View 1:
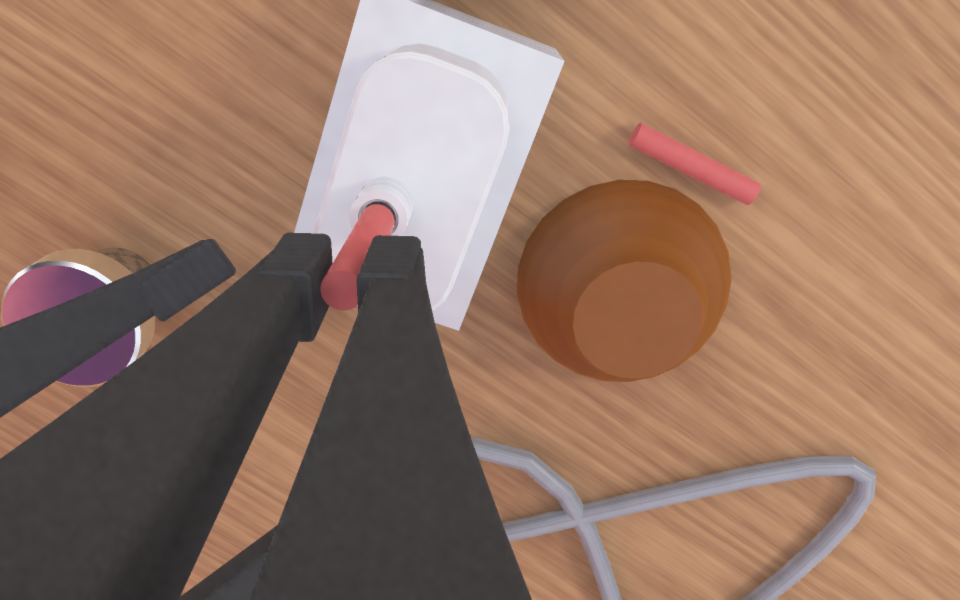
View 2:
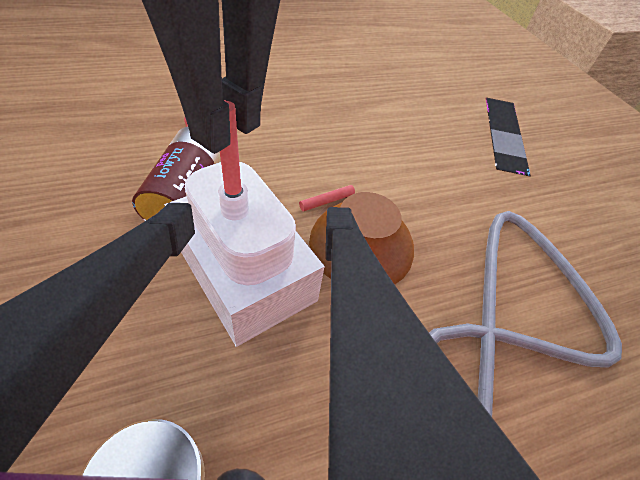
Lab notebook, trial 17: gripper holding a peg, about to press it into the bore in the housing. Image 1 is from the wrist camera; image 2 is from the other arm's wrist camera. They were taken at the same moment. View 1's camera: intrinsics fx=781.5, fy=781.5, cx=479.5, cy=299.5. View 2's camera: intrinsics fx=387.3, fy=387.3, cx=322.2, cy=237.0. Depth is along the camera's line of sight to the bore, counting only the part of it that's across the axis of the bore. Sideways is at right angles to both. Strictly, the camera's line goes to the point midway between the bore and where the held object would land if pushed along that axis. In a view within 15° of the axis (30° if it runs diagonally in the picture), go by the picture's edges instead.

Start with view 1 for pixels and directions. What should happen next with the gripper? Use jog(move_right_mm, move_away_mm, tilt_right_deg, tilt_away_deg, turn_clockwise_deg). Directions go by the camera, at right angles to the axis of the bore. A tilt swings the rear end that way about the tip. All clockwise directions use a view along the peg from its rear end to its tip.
jog(0.0, -0.1, 0, 0, 0)
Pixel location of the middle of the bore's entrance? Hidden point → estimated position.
(378, 219)
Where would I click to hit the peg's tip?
(377, 220)
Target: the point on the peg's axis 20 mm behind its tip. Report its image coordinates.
(361, 252)
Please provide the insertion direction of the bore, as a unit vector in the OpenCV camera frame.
[0.03, -0.38, 0.92]
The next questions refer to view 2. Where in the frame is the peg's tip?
(232, 189)
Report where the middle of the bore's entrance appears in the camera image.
(233, 190)
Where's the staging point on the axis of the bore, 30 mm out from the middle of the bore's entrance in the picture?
(227, 131)
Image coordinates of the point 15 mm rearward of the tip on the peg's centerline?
(230, 161)
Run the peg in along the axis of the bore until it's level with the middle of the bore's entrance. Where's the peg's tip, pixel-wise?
(233, 190)
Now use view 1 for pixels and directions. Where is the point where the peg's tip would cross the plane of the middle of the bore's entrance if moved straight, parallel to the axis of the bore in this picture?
(378, 219)
